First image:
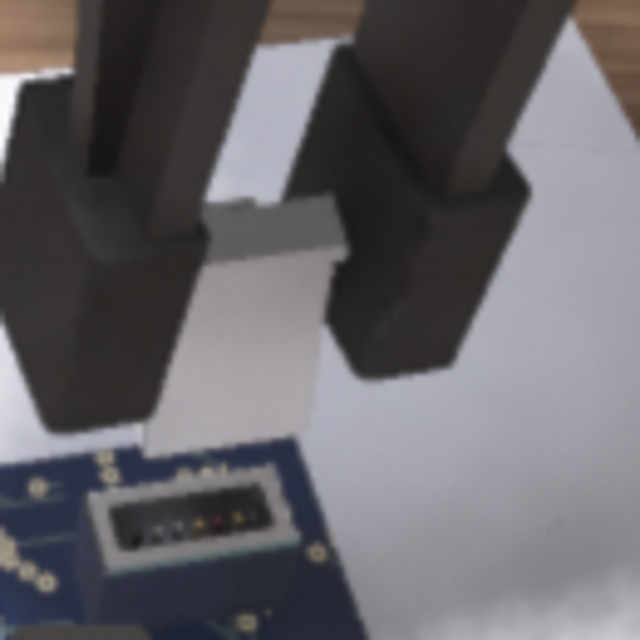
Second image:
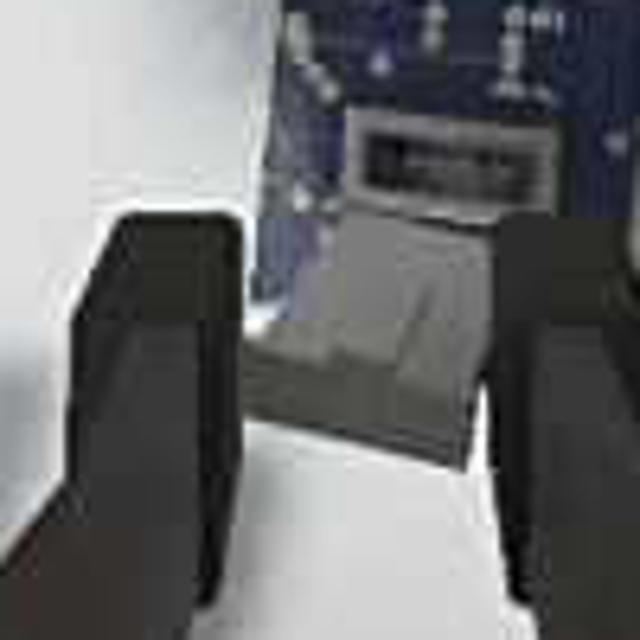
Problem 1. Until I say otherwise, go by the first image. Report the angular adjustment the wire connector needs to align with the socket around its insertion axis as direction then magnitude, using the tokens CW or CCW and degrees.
CCW 3
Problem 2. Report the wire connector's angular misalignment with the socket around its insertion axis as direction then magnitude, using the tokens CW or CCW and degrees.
CW 3
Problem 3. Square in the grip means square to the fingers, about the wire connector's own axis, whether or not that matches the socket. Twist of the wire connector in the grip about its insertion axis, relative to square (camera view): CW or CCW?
CW
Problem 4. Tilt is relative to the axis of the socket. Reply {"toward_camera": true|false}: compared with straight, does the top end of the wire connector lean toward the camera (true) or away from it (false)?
{"toward_camera": true}
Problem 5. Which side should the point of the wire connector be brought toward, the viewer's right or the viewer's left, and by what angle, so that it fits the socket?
The viewer's left, 4°
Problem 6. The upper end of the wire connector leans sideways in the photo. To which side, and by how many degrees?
Left, 4°
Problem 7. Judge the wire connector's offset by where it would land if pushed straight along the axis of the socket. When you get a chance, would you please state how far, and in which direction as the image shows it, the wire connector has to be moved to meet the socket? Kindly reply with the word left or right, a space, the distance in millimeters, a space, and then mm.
left 0.8 mm
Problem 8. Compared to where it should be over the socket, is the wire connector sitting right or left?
right
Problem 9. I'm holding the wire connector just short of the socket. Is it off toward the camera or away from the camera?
It's off toward the camera.
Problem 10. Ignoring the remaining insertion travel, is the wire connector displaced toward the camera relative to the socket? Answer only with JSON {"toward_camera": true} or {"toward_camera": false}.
{"toward_camera": true}
